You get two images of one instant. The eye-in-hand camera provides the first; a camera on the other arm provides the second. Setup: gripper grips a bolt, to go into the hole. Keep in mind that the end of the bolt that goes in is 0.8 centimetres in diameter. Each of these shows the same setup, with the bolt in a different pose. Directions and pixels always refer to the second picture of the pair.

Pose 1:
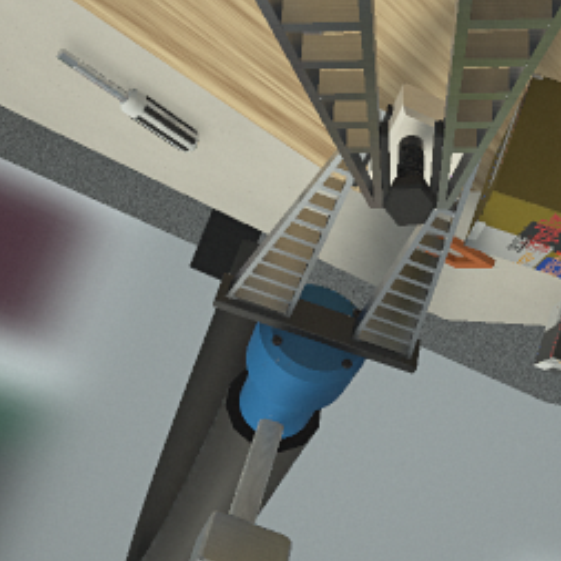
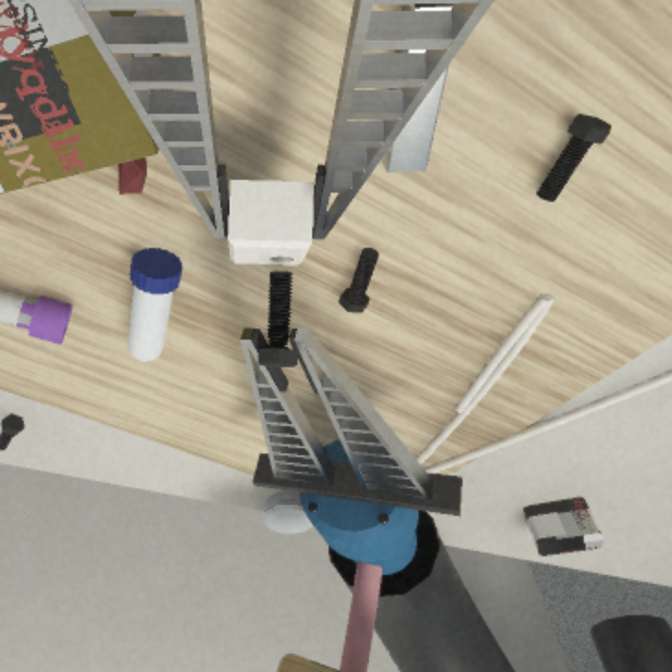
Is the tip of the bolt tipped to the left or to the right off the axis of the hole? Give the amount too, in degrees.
0°
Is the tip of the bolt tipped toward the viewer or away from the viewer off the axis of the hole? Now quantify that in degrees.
0°
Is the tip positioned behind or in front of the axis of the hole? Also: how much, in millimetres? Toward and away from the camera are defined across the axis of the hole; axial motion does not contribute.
0.0 mm

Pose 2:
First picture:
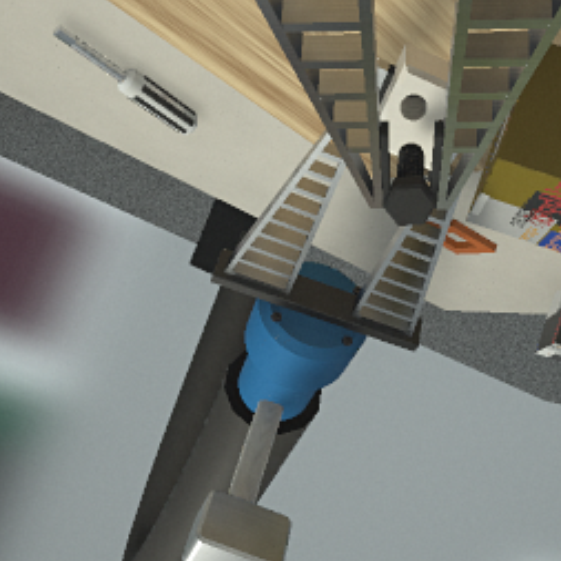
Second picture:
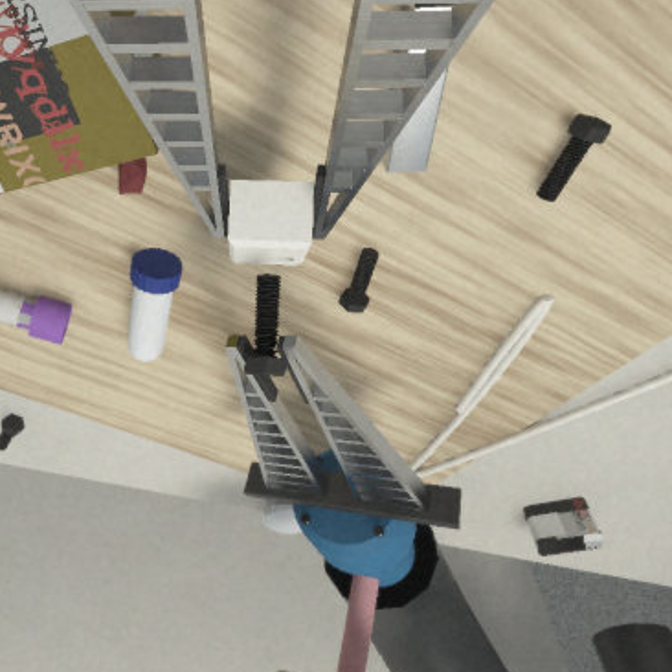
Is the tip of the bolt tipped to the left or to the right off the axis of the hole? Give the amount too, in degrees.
0°
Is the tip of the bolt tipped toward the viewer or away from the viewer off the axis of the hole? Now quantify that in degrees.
0°
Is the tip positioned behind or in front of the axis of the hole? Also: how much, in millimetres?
in front, 10.7 mm

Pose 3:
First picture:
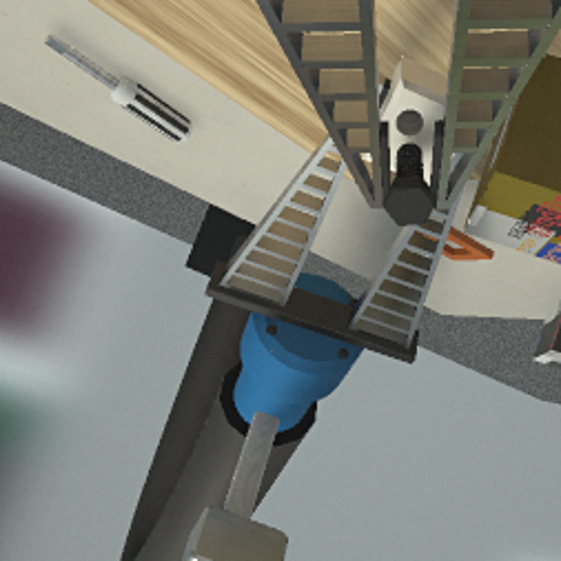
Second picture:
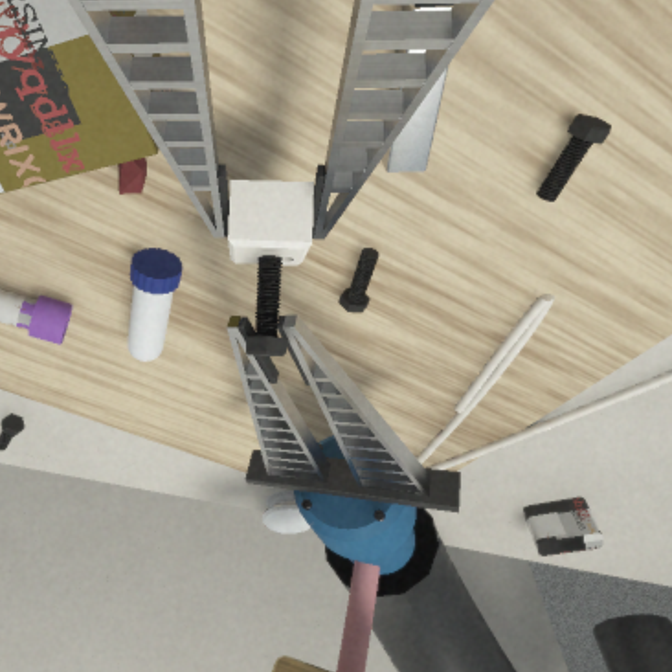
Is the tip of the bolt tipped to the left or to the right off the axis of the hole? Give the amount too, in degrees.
0°
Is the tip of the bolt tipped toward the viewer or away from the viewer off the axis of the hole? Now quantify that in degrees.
0°
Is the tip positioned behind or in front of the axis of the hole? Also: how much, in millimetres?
in front, 8.6 mm
